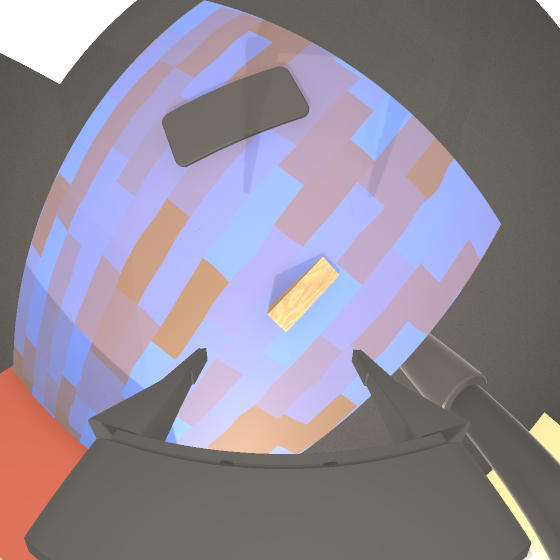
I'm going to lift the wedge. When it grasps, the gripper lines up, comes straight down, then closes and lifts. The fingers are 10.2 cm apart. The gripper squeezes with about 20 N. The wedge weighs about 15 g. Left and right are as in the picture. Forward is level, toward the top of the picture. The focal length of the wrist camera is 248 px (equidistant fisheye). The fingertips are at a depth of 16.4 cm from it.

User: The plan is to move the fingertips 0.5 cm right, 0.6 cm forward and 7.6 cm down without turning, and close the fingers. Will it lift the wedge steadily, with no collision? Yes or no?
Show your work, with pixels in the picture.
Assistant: Open fingertips: [232, 311] and [336, 312]
Their height above the table: 1.1 cm
Way in: clear.
The fingers overlap it by 1.3 cm from their tips.
Width at the pads: 3.6 cm
Once gripped, the pads press on it about 15° from head-on.
Weight: about 15 g
Center of mass: [297, 299], 1.8 cm horizontally from the middle of where it's gripped
The pads can hold that.
Answer: Yes

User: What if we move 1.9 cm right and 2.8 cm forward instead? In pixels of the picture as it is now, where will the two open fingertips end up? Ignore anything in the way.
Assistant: [230, 317] and [382, 317]
